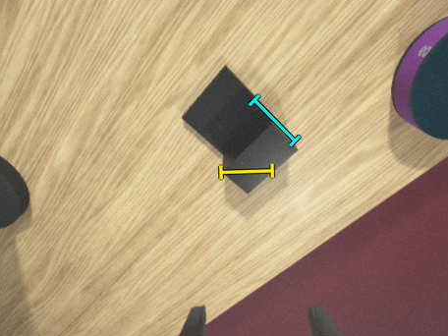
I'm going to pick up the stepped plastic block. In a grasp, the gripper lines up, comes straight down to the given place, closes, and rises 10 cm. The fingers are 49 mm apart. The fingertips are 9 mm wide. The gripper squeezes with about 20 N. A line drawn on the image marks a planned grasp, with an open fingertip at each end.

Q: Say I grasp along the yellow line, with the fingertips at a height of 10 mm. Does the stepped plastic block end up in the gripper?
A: No
